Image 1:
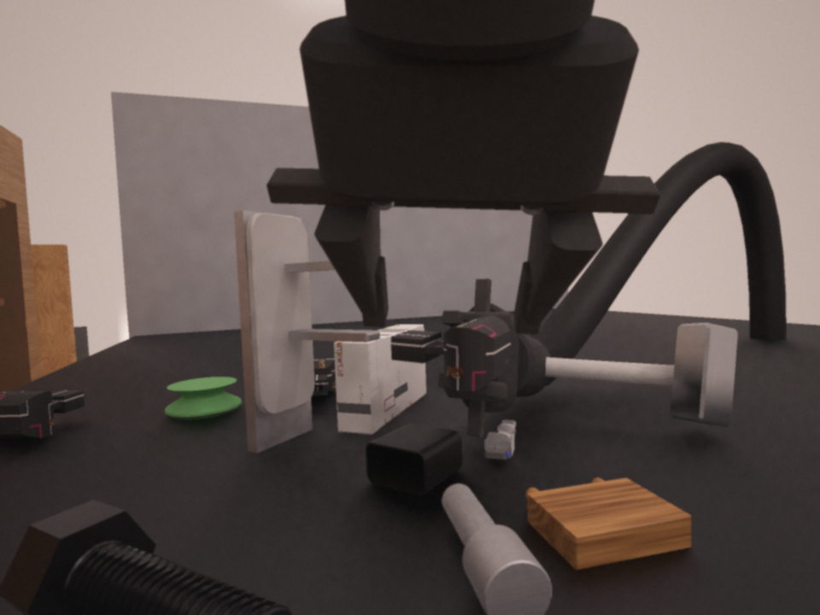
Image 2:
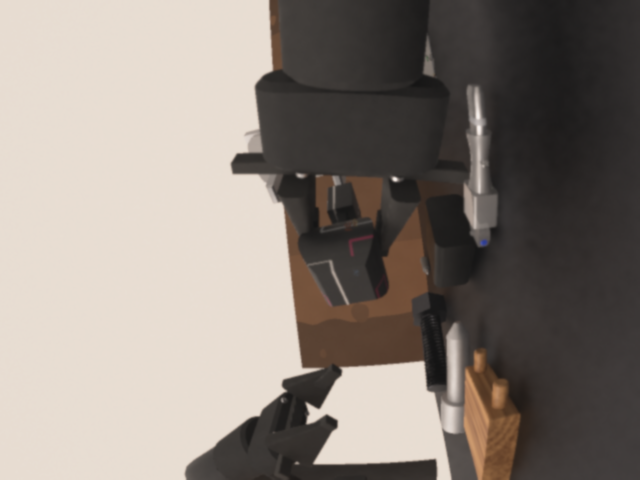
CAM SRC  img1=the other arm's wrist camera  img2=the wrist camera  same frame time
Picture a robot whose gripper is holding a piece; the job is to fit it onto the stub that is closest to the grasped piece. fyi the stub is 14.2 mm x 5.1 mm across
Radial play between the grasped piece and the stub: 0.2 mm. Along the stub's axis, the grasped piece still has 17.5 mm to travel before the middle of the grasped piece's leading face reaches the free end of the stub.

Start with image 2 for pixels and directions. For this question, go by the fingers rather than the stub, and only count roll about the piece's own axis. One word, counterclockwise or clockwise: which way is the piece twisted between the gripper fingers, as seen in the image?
counterclockwise
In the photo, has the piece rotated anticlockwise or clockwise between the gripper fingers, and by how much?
It has rotated 17° anticlockwise between the fingers.
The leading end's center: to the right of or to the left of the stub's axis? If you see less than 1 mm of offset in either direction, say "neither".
Right
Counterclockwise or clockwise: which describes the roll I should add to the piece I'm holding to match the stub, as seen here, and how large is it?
Clockwise, 3°.
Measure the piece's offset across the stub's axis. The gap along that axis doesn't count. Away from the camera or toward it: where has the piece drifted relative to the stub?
Toward it
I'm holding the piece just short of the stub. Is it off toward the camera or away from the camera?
It's off toward the camera.
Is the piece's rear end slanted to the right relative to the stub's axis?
Yes
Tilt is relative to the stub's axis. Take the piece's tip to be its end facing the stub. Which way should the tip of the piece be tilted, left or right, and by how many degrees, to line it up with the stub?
Right, 3 degrees
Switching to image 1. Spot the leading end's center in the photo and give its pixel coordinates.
(401, 344)
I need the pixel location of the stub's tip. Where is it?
(374, 336)
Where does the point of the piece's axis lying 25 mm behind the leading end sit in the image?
(441, 348)
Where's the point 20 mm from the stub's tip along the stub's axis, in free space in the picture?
(404, 337)
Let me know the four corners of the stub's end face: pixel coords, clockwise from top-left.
(368, 335), (380, 332), (380, 337), (368, 339)
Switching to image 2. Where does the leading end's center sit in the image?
(344, 200)
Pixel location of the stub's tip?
(338, 183)
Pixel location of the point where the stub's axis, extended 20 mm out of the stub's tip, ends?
(337, 204)
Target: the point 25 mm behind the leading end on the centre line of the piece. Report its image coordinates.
(345, 231)
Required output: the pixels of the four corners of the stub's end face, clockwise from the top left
(334, 176), (338, 175), (342, 191), (338, 192)
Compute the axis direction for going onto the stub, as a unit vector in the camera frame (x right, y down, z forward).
[0.08, -0.70, 0.71]
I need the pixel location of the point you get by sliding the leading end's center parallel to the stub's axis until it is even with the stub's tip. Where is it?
(345, 182)
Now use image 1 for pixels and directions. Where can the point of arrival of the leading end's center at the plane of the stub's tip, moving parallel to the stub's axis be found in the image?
(375, 343)
